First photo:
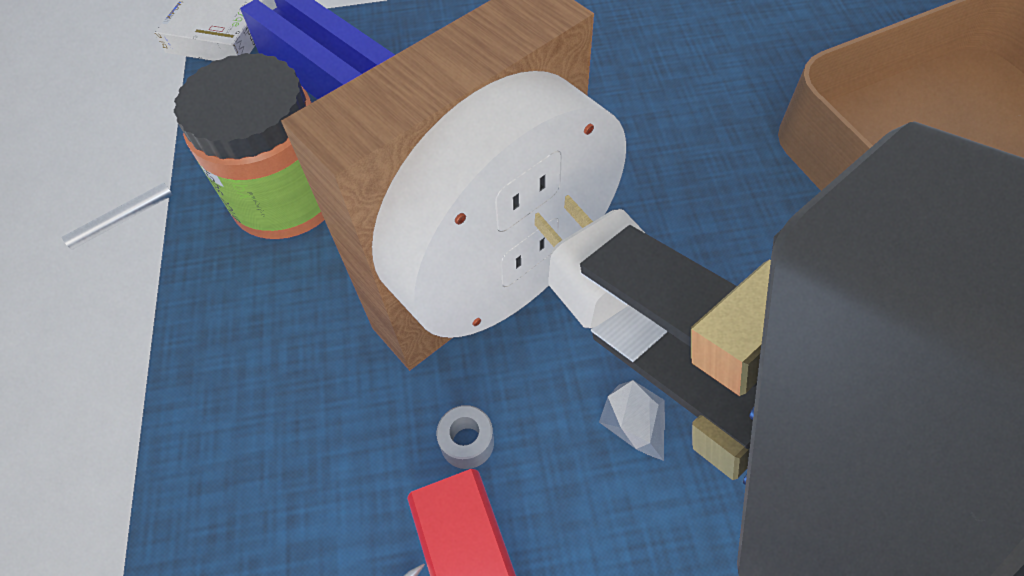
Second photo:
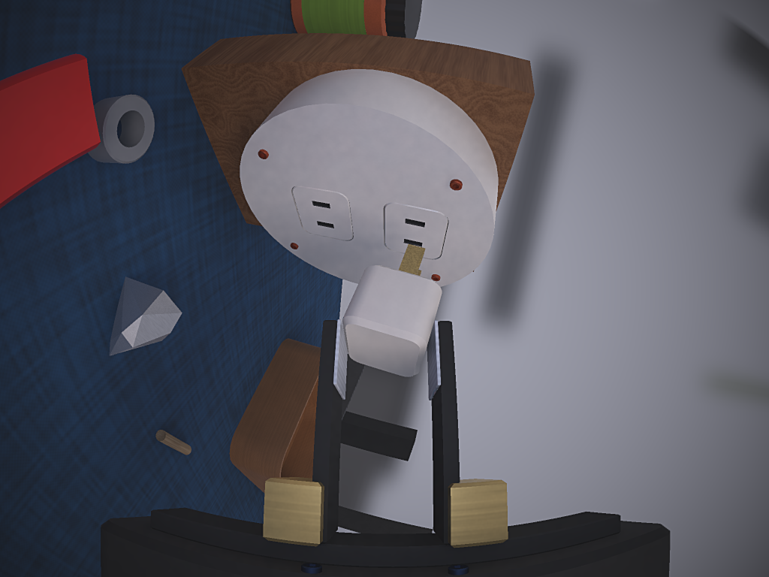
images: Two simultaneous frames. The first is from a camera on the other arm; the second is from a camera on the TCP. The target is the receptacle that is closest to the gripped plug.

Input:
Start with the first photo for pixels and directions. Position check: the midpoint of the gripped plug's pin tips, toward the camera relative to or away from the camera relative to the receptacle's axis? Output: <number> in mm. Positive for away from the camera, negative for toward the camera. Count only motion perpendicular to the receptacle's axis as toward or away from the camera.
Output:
-3.4
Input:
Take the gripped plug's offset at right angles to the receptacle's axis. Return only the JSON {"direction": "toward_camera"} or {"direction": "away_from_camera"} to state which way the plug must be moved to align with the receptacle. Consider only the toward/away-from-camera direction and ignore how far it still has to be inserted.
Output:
{"direction": "away_from_camera"}
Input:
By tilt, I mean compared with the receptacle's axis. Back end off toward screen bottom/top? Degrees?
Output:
Toward screen bottom, 7°
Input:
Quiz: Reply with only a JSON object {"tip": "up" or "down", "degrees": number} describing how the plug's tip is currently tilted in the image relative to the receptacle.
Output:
{"tip": "up", "degrees": 7}
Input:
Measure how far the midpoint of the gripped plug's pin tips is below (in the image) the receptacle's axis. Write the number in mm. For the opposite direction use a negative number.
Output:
-0.4
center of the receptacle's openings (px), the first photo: (529, 192)
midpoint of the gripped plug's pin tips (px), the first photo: (550, 209)
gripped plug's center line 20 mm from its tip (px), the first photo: (586, 249)
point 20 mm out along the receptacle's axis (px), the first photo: (568, 225)
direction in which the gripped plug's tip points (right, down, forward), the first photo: [-0.57, -0.72, 0.40]
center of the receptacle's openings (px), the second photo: (414, 233)
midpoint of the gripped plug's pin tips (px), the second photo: (415, 258)
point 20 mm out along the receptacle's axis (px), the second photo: (402, 274)
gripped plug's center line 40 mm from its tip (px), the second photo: (381, 351)
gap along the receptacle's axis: 12.4 mm
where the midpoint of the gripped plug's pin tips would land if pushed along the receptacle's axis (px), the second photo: (422, 232)
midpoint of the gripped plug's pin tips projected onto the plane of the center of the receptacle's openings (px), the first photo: (526, 188)
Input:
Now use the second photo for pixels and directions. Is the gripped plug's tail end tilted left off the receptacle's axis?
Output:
yes
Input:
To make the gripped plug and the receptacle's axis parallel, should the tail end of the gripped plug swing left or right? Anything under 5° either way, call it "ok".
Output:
ok
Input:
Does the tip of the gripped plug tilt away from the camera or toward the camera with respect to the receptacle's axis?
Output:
away
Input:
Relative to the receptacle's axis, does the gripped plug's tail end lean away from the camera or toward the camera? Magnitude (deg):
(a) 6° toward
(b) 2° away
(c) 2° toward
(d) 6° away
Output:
a
